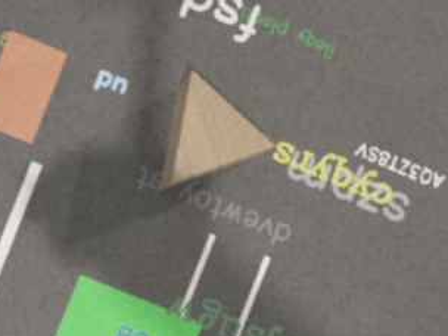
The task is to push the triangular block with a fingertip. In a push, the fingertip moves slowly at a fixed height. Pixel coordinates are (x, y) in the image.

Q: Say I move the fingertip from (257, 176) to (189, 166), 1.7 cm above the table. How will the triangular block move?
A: It slides, and turns clockwise by about 20° (seen from above).
